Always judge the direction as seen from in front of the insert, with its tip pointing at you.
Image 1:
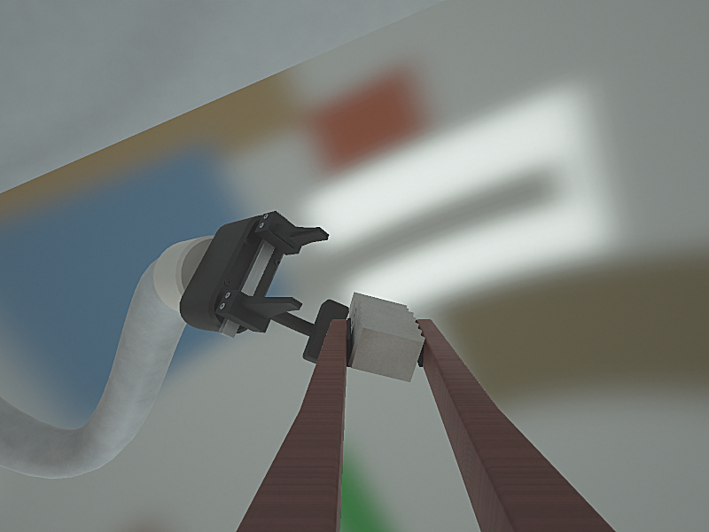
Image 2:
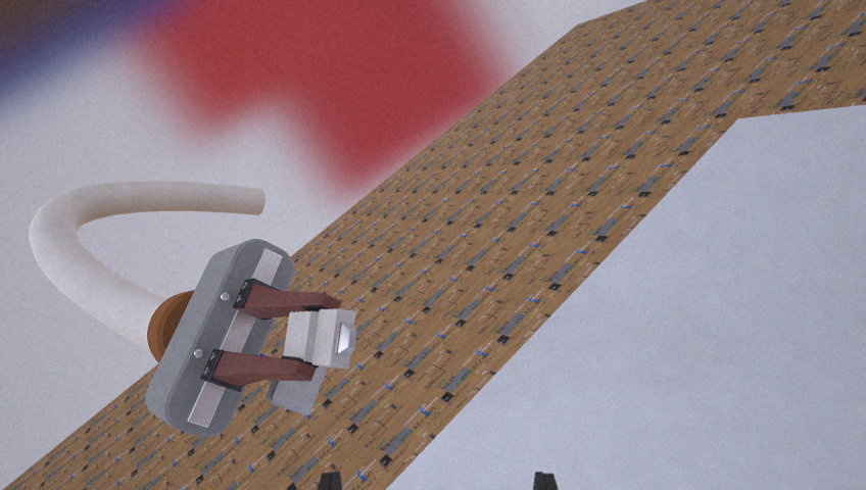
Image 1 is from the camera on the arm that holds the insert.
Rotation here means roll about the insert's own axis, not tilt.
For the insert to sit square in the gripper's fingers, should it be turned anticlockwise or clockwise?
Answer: clockwise
